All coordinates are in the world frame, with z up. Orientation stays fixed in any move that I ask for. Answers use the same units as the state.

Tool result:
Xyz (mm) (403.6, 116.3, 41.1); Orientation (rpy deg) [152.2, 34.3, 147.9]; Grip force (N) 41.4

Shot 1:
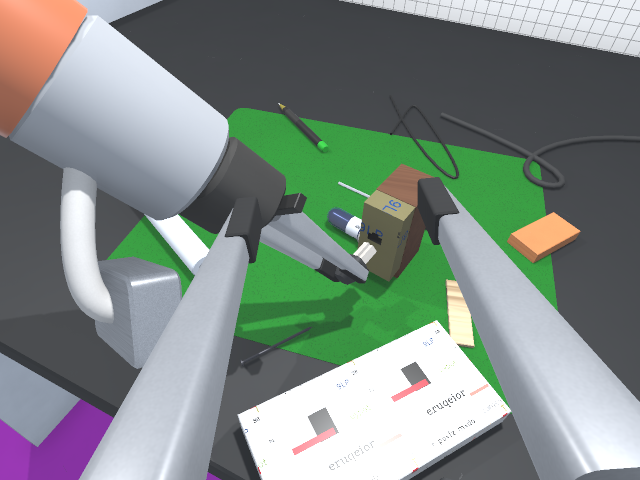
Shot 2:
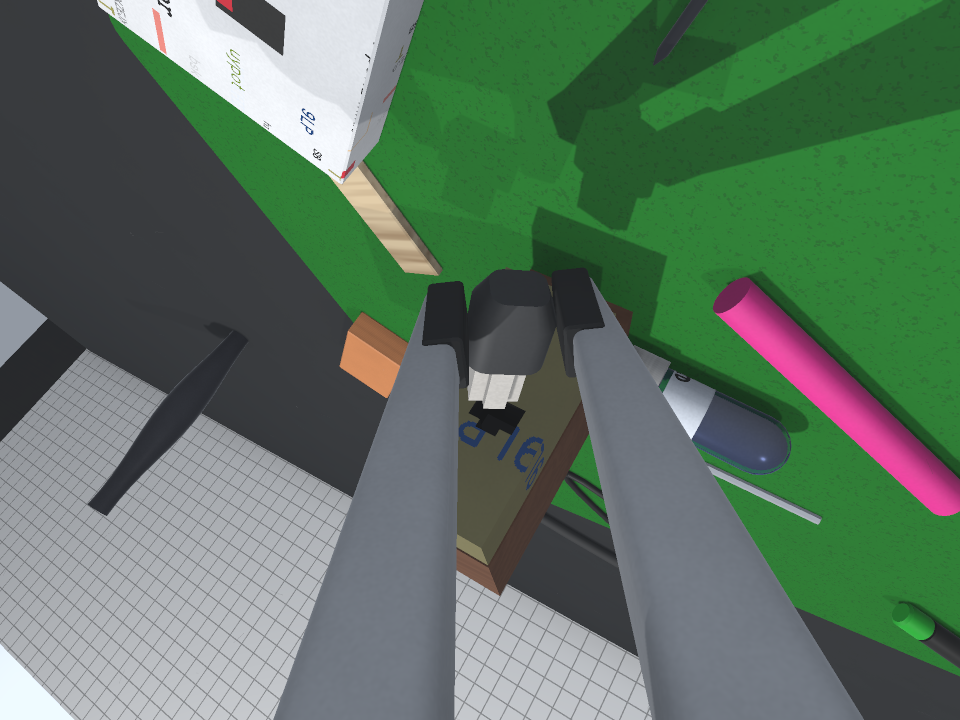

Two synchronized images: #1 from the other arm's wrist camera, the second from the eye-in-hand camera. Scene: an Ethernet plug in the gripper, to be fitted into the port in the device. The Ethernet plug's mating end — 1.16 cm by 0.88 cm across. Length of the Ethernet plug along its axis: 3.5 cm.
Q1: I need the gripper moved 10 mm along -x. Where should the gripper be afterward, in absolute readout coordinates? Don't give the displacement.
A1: (393.6, 116.3, 41.1)
